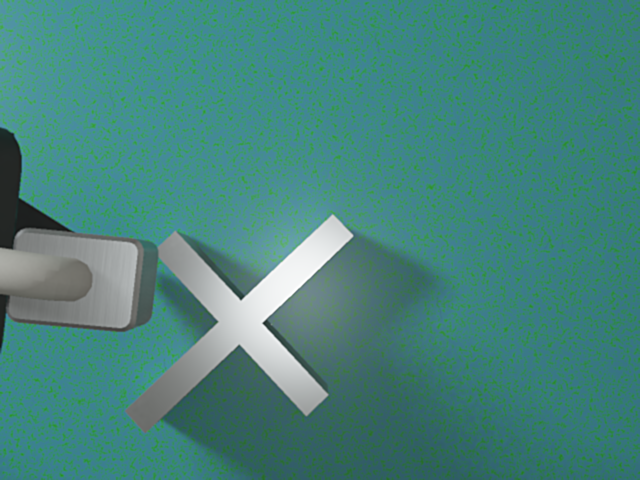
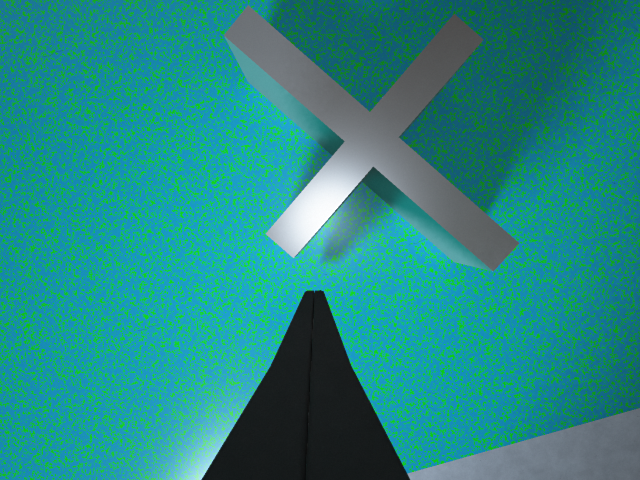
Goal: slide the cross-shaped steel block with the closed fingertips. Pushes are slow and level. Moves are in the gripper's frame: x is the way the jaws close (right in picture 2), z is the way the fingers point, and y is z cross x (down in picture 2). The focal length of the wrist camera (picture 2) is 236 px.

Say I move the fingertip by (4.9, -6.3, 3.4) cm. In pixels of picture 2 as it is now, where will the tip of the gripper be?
(409, 148)

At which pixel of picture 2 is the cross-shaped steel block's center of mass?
(365, 151)

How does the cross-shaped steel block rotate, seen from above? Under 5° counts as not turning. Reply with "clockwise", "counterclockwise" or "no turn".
counterclockwise
